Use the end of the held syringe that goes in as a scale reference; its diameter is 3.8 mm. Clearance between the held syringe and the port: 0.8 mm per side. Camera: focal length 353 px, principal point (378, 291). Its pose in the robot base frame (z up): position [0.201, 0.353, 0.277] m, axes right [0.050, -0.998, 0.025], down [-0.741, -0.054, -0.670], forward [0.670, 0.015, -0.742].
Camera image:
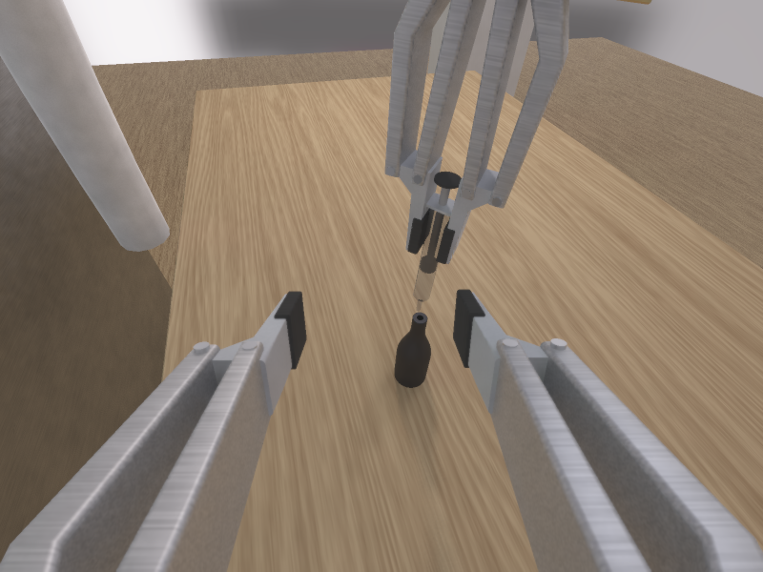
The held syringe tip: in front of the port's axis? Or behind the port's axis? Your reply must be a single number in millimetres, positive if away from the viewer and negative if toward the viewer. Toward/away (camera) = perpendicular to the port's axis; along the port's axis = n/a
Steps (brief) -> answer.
Bottom at (418, 309), port at (420, 317)
Gap along the axis ≈ 13.1 mm
Pushed straight in, it lands at (416, 320)
Its miss has a component of 3.3 px toward the viewer
Scale that way ≈ 1.01 px/mm
Offset = 3.3 / 1.01 = 3.3 mm
Answer: -3.3
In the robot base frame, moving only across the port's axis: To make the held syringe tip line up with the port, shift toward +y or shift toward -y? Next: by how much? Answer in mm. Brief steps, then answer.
Move to the right ≈ 2.6 mm, along [-0.16, -0.99, 0.00]
Move away from the viewer ≈ 3.3 mm, along [0.99, -0.16, 0.00]
y: 2.6 × -0.99 + 3.3 × -0.16 = -3.1 mm
Answer: 3.1 mm -y
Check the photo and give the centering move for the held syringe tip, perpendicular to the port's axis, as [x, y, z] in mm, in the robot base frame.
[2.8, -3.1, 0.0]
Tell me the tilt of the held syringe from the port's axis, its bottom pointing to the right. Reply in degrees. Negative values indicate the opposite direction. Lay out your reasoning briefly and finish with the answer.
Bottom at (418, 309)
50 mm back along its center line: (429, 261)
If it were straight, that would be at (426, 260)
The difference has a component of 2.7 px to the right
At about 1.57 px/mm, that's 2.7 / 1.57 = 1.7 mm
Its upper end leans asin(1.7 / 50) = 2° that way, so its bottom points to the left
Answer: -2
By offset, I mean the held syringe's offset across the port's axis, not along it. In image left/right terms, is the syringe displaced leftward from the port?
Yes
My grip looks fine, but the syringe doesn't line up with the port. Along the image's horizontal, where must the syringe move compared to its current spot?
To the right of it.
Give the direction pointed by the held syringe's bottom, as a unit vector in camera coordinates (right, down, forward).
[-0.06, 0.66, 0.75]
